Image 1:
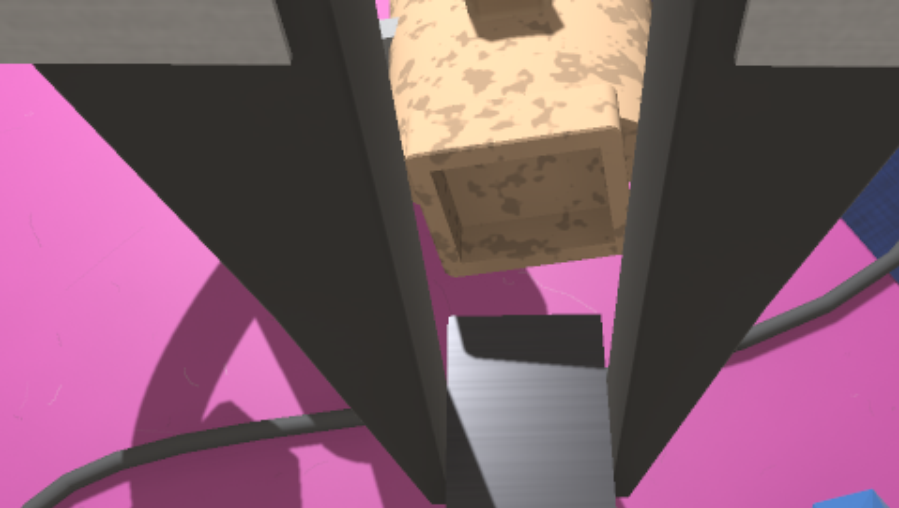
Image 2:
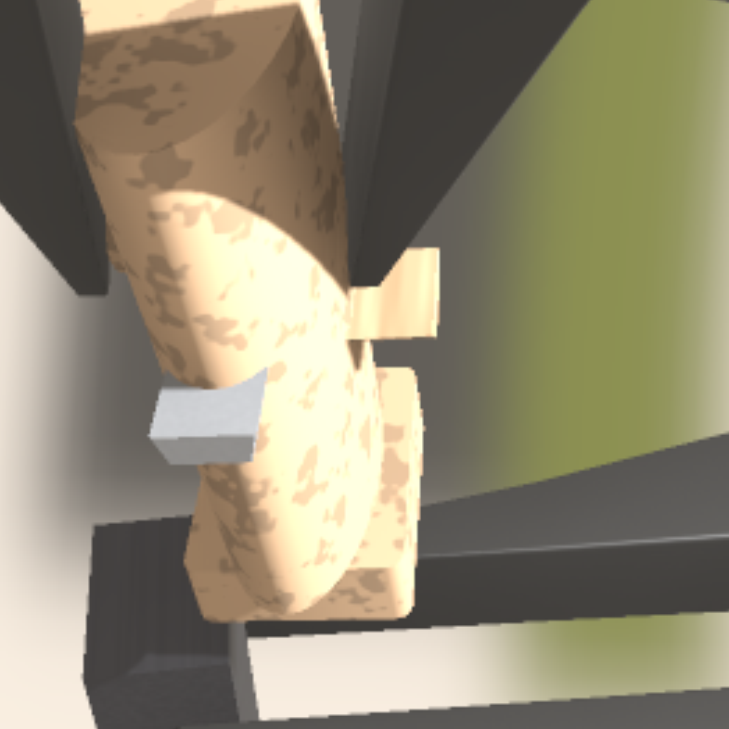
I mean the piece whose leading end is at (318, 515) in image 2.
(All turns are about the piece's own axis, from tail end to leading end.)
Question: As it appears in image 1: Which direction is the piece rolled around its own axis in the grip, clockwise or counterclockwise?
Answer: counterclockwise
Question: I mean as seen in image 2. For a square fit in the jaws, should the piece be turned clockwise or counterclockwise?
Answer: counterclockwise
